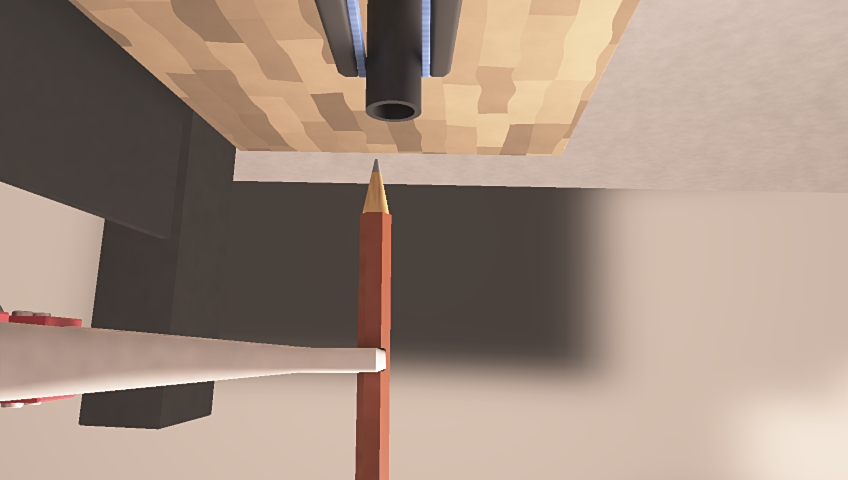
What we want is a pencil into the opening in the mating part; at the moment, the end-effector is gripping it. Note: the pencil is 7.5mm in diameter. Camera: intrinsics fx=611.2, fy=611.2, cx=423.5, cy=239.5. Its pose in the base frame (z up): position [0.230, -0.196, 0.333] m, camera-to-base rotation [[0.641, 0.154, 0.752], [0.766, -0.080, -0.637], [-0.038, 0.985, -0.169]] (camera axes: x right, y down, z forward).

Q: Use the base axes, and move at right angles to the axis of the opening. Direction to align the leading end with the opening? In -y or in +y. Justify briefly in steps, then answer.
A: Move right ≈ 4.1 mm, along [0.69, 0.72, -0.04]
Move away from the camera ≈ 2.0 mm, along [0.72, -0.69, 0.01]
y: 4.1 × 0.72 + 2.0 × -0.69 = 1.6 mm
Final answer: +y
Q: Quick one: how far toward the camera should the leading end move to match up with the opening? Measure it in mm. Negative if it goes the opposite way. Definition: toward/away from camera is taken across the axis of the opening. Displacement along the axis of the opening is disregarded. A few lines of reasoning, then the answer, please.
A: Leading end at (376, 159), opening at (393, 111)
Gap along the axis ≈ 13.2 mm
Pushed straight in, it lands at (377, 108)
Its miss has a component of 3.0 px toward the camera
Scale that way ≈ 1.53 px/mm
Offset = 3.0 / 1.53 = 2.0 mm
Final answer: -2.0
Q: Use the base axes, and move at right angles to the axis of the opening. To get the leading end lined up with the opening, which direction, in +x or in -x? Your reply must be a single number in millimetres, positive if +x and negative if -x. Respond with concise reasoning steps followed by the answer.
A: Move right ≈ 4.1 mm, along [0.69, 0.72, -0.04]
Move away from the camera ≈ 2.0 mm, along [0.72, -0.69, 0.01]
x: 4.1 × 0.69 + 2.0 × 0.72 = 4.3 mm
Final answer: 4.3
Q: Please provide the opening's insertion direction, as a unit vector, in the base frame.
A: [-0.02, -0.03, -1.00]
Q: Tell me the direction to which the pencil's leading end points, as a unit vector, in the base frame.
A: [-0.02, -0.03, -1.00]
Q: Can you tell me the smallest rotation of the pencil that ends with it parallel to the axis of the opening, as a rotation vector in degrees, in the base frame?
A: [0, 0, 0]
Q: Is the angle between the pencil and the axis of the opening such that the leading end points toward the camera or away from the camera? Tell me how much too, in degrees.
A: 0 deg
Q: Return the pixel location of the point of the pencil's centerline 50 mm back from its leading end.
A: (373, 368)
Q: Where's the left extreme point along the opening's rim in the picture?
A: (372, 111)
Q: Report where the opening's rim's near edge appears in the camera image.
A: (393, 103)
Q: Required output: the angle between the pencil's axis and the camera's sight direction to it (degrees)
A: 73 deg
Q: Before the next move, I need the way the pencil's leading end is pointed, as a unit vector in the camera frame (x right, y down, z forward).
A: [0.00, -0.98, 0.17]
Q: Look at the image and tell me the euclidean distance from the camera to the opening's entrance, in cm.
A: 15.7 cm
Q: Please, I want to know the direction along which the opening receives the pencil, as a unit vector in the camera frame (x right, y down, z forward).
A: [0.00, -0.98, 0.17]
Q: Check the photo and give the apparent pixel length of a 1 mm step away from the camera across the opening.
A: 1.5
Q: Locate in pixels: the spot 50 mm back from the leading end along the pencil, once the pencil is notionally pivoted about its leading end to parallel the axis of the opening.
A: (373, 368)
